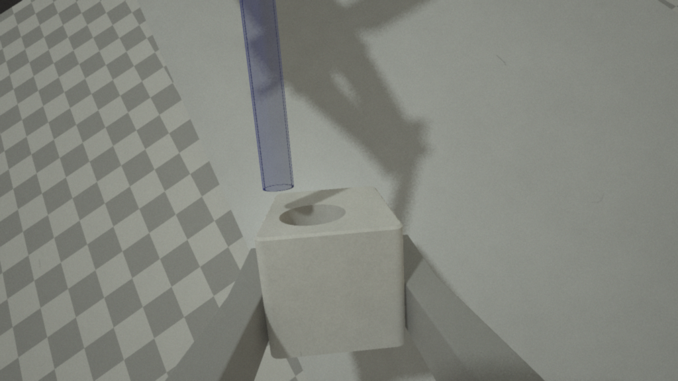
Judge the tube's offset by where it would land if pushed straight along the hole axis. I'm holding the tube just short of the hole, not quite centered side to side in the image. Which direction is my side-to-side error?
Leftward.
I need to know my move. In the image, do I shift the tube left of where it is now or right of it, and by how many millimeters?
Right of it, 8.7 mm
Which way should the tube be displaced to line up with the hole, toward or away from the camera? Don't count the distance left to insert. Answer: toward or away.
toward
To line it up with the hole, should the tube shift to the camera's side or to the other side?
the camera's side
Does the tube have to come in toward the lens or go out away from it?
in
